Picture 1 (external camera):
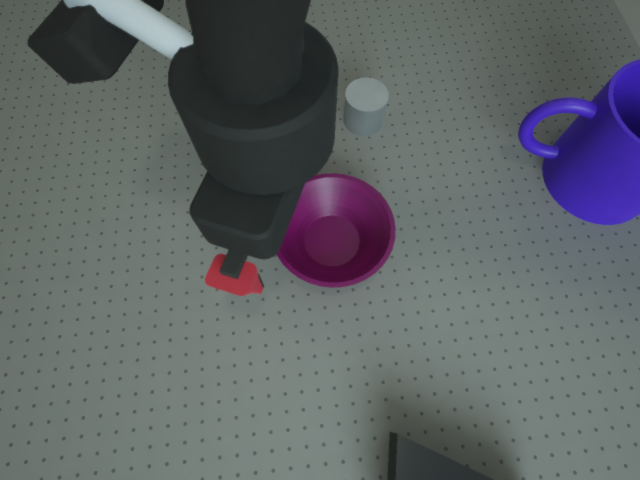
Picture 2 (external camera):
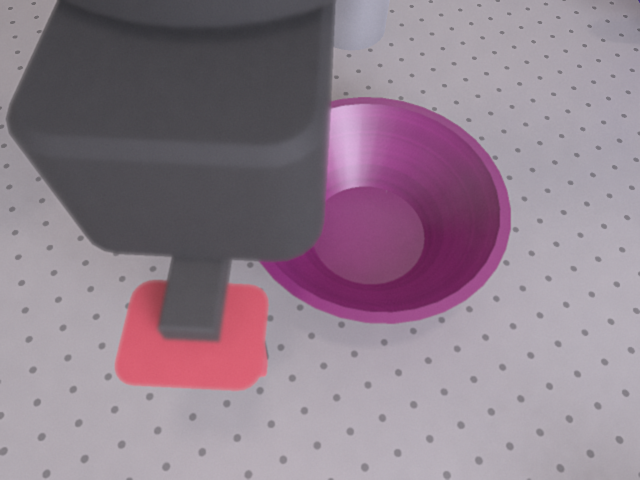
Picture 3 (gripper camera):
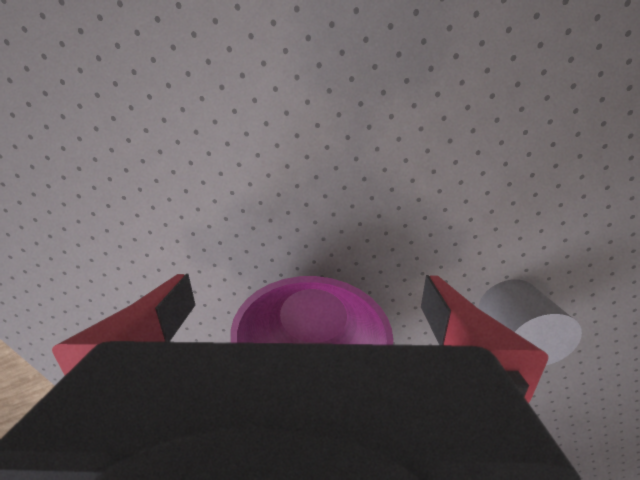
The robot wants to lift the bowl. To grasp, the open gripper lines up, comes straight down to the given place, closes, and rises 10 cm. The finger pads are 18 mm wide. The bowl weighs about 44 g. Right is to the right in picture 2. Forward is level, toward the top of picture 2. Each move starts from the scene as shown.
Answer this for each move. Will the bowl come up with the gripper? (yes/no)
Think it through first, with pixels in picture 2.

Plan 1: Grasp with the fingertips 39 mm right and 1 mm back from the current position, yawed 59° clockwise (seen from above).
Open fingertips: (221, 261) and (512, 129)
Their height above the table: 31 mm
Way in: clear.
Between the pads: nothing. They close 4 mm short of it.
Answer: no

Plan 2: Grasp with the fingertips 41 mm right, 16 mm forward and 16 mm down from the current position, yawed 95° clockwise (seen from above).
Open fingertips: (229, 157) and (529, 195)
Their height above the table: 16 mm
Way in: clear.
The fingers overlap it by 12 mm from their tips.
Width at the pads: 85 mm
Once gripped, the pads press on it about 10° from head-on.
Weight: about 44 g
Center of mass: (370, 220), 17 mm horizontally from the middle of where it's gripped
The pads can hold that.
Answer: yes

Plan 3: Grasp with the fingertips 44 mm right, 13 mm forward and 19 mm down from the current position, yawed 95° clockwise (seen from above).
Open fingertips: (236, 169) and (535, 207)
Their height above the table: 13 mm
Way in: clear.
The fingers overlap it by 15 mm from their tips.
Width at the pads: 86 mm
Once gripped, the pads press on it head-on.
Weight: about 44 g
Center of mass: (370, 220), 15 mm horizontally from the middle of where it's gripped
The pads can hold that.
Answer: yes

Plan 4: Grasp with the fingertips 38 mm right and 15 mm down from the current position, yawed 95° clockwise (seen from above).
Open fingertips: (214, 193) and (529, 234)
Their height above the table: 17 mm
Way in: clear.
The fingers overlap it by 11 mm from their tips.
Width at the pads: 86 mm
Once gripped, the pads press on it head-on.
Weight: about 44 g
Center of mass: (370, 220), 0 mm horizontally from the middle of where it's gripped
The pads can hold that.
Answer: yes

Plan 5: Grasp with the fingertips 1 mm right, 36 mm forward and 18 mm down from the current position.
Open fingertips: (252, 263) and (279, 39)
Their height above the table: 14 mm
Way in: a finger hits the bowl at (249, 244).
Answer: no

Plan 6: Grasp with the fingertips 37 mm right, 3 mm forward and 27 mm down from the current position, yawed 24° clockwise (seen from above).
Open fingertips: (296, 353) and (418, 123)
Their height above the table: 5 mm
Way in: clear.
The fingers overlap it by 23 mm from their tips.
Width at the pads: 87 mm
Once gripped, the pads press on it head-on.
Weight: about 44 g
Center of mass: (370, 220), 2 mm horizontally from the middle of where it's gripped
The pads can hold that.
Answer: yes

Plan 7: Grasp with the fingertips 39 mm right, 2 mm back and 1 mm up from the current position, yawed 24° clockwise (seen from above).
Open fingertips: (302, 341) and (439, 81)
Their height above the table: 33 mm
Way in: clear.
Between the pads: nothing. They close 5 mm short of it.
Answer: no

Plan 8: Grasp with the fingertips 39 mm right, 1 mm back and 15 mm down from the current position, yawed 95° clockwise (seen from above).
Open fingertips: (217, 194) and (533, 235)
Their height above the table: 17 mm
Way in: clear.
The fingers overlap it by 11 mm from their tips.
Width at the pads: 86 mm
Once gripped, the pads press on it head-on.
Weight: about 44 g
Center of mass: (370, 220), 1 mm horizontally from the middle of where it's gripped
The pads can hold that.
Answer: yes
